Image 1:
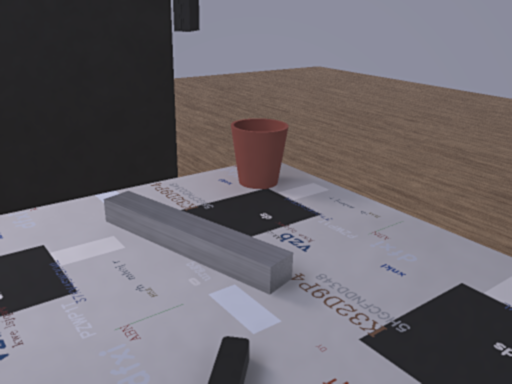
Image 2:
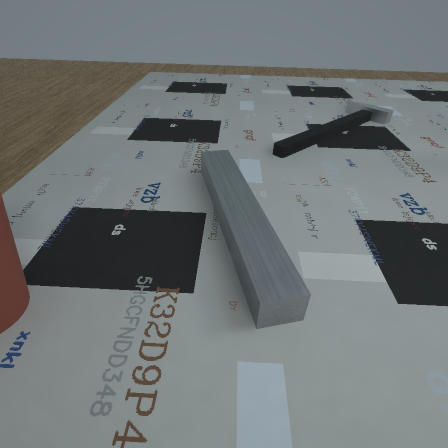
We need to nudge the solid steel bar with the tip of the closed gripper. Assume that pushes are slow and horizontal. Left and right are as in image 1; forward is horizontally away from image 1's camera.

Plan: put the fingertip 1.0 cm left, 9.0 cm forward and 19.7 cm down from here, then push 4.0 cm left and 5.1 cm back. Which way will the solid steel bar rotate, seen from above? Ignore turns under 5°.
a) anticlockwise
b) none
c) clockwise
a
